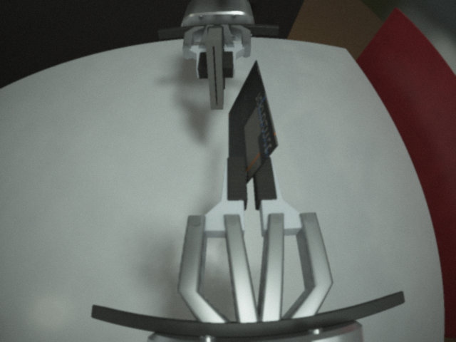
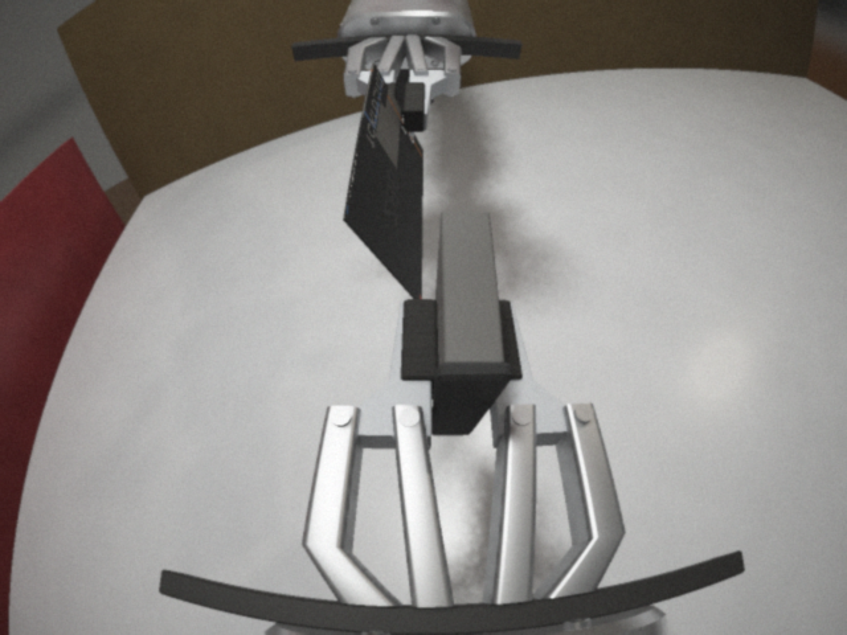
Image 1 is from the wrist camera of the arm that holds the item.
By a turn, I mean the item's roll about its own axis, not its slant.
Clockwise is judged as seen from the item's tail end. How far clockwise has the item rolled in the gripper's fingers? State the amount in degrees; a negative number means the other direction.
22

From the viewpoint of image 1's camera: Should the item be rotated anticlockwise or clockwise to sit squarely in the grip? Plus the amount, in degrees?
Anticlockwise, 22°

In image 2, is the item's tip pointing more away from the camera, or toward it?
Toward
